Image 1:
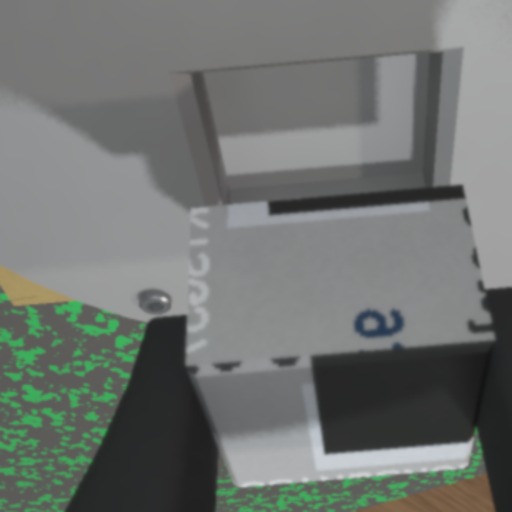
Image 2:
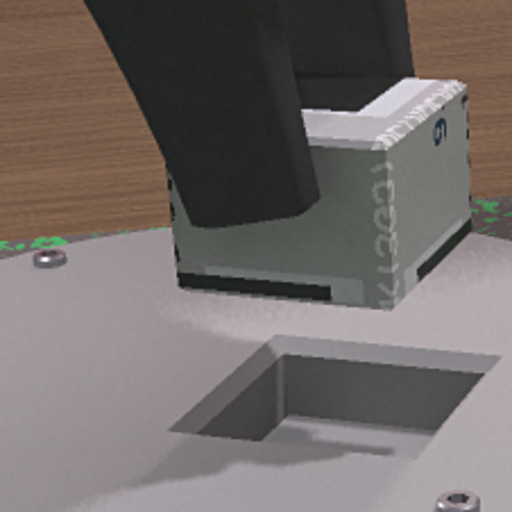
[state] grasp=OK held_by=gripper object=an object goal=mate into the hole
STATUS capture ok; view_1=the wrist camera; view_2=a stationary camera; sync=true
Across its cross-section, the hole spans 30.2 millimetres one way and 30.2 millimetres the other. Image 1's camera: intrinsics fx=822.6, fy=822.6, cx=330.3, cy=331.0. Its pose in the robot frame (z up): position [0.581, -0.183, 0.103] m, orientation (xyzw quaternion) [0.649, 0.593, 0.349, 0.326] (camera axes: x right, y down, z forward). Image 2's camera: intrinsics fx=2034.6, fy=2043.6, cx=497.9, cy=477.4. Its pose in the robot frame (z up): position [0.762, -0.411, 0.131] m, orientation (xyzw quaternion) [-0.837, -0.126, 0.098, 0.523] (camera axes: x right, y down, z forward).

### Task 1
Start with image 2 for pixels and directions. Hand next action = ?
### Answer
It's lined up and straight, so slide it straight in.
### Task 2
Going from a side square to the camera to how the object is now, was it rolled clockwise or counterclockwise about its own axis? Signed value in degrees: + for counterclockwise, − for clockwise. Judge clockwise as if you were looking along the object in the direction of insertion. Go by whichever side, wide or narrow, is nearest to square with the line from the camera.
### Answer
-24
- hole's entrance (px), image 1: (325, 165)
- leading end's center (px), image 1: (333, 271)
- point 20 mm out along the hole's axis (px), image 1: (335, 286)
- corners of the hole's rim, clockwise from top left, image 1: (189, 84), (445, 62), (432, 228), (229, 246)
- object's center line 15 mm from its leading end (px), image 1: (342, 379)
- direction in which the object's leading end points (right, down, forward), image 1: [-0.07, -0.84, 0.54]
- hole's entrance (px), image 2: (340, 392)
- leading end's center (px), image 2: (330, 264)
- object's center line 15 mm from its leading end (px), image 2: (322, 150)
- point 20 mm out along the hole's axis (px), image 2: (330, 248)
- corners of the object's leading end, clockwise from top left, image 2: (187, 291), (276, 222), (464, 238), (390, 310)
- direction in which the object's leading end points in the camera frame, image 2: [0.03, 0.90, 0.44]
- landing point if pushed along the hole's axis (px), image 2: (339, 392)
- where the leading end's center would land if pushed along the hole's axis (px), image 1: (324, 164)
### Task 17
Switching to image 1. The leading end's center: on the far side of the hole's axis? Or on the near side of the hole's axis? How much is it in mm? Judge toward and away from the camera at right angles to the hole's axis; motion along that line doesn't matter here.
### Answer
0.1 mm to the near side
